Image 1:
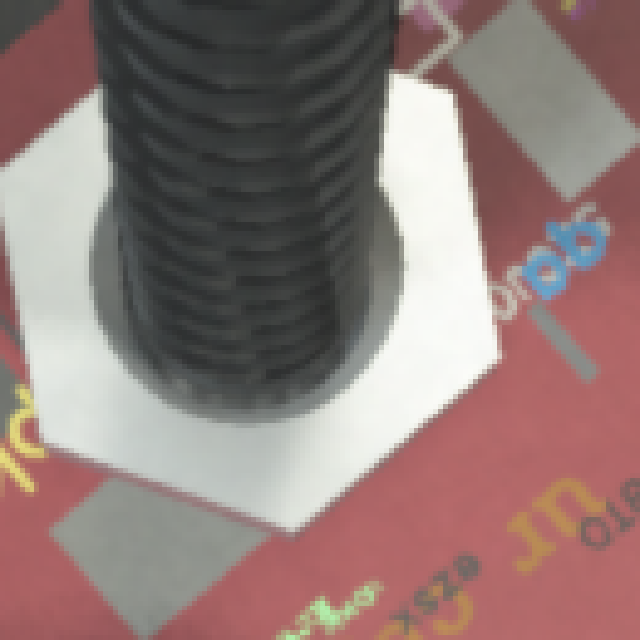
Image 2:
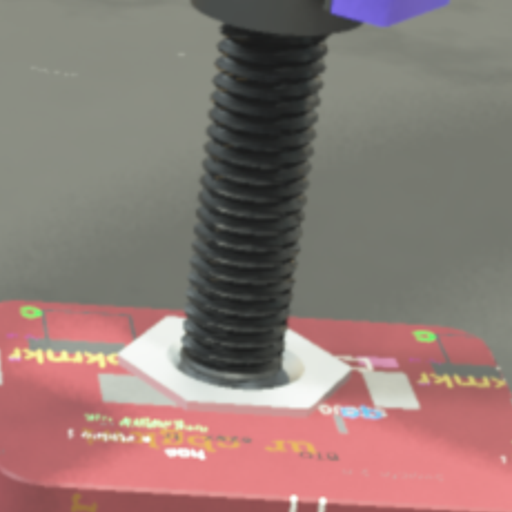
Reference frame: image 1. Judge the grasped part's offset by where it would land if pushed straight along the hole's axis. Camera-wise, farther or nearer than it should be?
Nearer
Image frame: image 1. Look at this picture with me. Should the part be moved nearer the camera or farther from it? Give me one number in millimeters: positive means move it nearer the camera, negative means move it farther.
-1.2 mm
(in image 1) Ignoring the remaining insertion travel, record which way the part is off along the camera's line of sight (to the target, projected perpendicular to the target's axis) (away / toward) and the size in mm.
Toward, 1.2 mm
